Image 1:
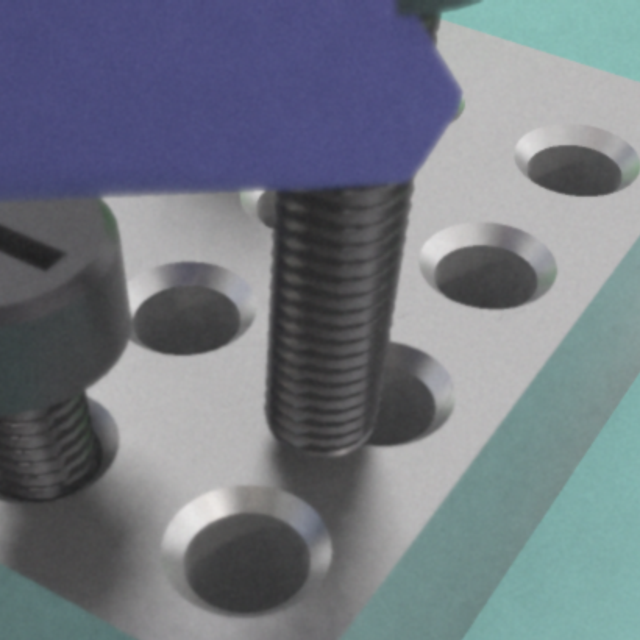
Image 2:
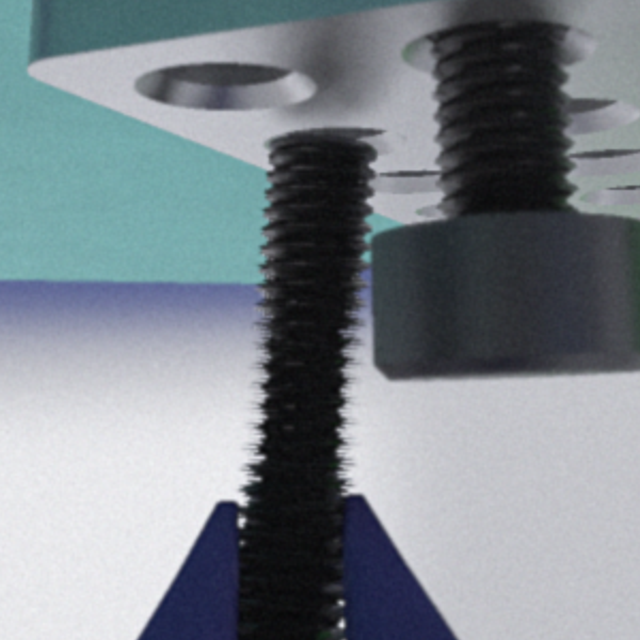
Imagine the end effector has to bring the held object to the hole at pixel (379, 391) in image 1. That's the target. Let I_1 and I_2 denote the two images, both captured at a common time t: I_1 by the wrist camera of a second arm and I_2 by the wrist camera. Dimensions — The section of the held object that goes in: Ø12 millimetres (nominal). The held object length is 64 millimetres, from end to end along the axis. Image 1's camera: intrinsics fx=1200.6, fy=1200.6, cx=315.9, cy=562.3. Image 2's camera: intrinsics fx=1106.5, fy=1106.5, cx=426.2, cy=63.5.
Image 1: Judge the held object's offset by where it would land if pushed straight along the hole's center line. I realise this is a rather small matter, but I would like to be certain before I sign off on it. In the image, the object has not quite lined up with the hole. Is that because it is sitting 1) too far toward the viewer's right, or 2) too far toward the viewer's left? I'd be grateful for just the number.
2
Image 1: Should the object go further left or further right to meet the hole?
right
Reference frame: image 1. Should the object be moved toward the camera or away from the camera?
away from the camera
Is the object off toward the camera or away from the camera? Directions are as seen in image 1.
toward the camera
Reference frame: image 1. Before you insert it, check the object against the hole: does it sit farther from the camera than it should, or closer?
Closer
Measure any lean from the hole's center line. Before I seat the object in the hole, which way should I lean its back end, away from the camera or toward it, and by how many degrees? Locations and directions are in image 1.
Away from the camera, by 4 degrees.
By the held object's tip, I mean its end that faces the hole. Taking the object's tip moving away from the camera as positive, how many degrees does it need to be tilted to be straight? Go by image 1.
-4°
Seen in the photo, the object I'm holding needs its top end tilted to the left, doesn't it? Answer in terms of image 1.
Yes
